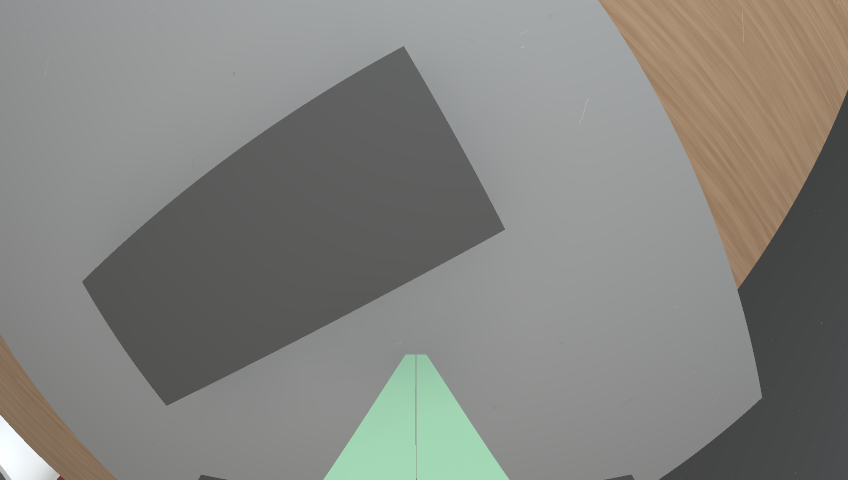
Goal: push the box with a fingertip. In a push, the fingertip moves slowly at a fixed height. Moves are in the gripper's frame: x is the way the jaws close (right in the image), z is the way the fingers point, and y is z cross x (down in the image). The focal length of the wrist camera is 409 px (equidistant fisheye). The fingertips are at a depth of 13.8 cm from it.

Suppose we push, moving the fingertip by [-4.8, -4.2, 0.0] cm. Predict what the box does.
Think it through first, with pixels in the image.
The push goes from [416, 372] to [269, 255].
In the image, it goes mostly left.
The center of mass is at [260, 251]. Projected to the push's height, it's at [263, 248].
The push's line passes through the center of mass.
Pushing left, through the center of mass, slides it with almost no turn.
Answer: It slides along with almost no turn.
